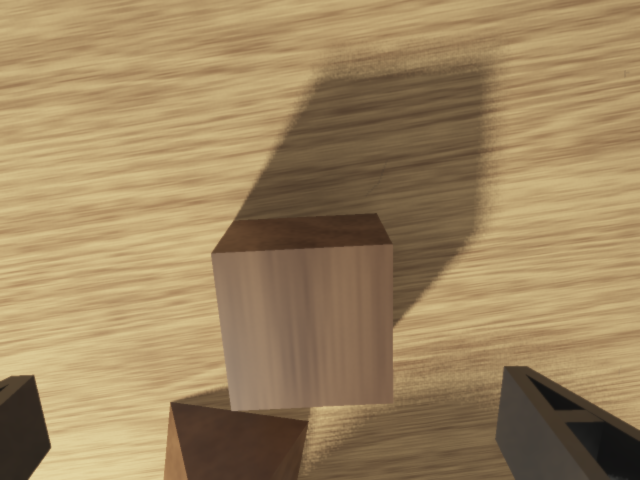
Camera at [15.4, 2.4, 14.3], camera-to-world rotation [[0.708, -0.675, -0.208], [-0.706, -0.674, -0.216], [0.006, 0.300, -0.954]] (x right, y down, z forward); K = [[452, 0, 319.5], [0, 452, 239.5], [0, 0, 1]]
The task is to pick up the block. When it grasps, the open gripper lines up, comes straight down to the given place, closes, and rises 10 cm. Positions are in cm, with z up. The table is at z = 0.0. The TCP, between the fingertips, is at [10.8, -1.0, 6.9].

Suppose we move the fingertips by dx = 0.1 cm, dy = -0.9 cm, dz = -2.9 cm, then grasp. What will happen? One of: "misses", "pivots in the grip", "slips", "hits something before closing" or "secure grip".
misses
